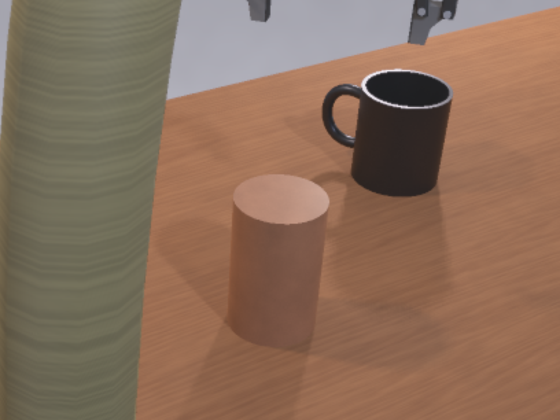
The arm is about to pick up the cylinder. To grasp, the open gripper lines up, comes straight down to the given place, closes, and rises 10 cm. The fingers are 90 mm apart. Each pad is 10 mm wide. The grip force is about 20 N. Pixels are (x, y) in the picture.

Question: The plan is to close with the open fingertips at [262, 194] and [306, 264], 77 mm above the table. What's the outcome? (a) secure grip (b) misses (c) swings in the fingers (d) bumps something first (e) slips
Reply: a
